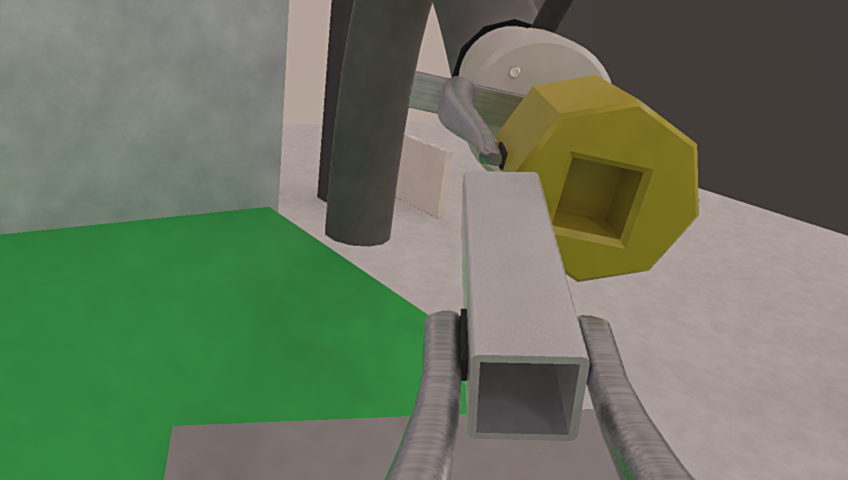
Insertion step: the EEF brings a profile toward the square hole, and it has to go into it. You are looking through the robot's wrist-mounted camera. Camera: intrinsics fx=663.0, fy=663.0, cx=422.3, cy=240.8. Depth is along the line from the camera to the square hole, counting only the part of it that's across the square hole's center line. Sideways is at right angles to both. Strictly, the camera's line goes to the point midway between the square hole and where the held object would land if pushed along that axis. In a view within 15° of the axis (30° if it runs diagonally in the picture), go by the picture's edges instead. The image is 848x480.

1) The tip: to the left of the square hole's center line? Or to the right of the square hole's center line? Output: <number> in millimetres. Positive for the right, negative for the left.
-24.6

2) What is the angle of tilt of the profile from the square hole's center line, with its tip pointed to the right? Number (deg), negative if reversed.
6

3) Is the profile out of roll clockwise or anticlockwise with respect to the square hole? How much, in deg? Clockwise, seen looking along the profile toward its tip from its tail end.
12° anticlockwise

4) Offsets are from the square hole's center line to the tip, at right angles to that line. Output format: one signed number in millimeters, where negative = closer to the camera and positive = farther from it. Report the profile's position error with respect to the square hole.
-20.1

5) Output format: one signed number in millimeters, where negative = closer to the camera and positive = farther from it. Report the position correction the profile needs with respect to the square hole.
20.1

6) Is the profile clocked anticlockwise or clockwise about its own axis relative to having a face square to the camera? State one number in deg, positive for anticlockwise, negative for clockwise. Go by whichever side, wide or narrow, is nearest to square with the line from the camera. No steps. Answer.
-10

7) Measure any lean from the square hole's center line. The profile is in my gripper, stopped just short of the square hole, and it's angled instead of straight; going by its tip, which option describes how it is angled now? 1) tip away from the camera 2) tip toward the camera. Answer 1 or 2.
2

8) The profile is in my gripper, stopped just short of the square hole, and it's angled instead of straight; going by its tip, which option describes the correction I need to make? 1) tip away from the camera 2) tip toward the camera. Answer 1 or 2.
1
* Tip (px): (499,205)
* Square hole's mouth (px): (598,201)
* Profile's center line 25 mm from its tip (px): (505,254)
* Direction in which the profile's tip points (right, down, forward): [0.03, -0.51, 0.86]
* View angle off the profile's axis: 28°
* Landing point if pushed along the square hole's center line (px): (492,186)
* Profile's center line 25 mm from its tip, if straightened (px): (510,239)
